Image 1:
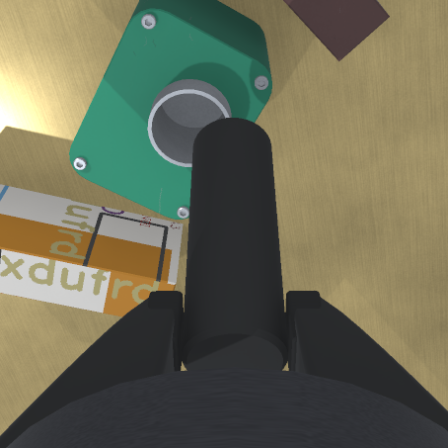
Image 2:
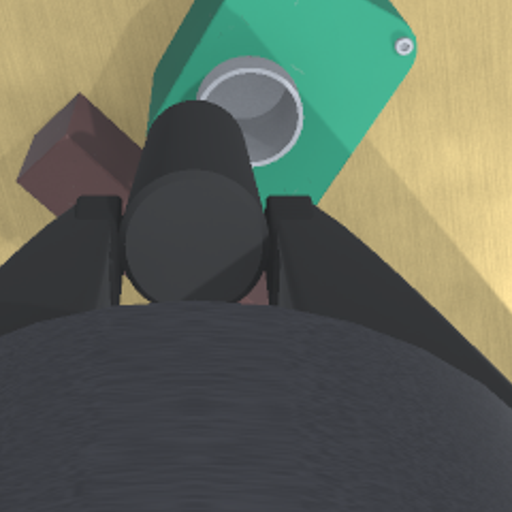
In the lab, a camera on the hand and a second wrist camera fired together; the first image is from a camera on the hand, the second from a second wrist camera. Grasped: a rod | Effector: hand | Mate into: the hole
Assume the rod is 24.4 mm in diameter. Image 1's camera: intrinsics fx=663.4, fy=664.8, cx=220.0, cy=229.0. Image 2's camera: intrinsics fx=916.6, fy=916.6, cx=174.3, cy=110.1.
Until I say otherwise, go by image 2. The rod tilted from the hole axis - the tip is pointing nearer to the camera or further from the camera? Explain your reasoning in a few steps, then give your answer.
Tip at (195, 148)
50 mm back along its center line: (194, 200)
If it were straight, that would be at (195, 254)
The difference has a component of 50.6 px nearer to the camera
At about 4.6 px/mm, that's 50.6 / 4.6 = 11.0 mm
Its back end leans asin(11.0 / 50) = 13° that way, so its tip points further from the camera
Answer: Further
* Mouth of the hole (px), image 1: (189, 129)
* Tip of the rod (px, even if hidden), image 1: (232, 147)
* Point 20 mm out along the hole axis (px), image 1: (186, 156)
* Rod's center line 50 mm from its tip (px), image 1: (233, 268)
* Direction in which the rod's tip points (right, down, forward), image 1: [0.01, -0.71, 0.71]
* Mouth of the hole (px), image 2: (249, 118)
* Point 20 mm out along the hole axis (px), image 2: (254, 150)
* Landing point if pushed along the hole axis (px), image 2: (195, 122)
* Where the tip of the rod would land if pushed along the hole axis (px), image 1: (232, 126)
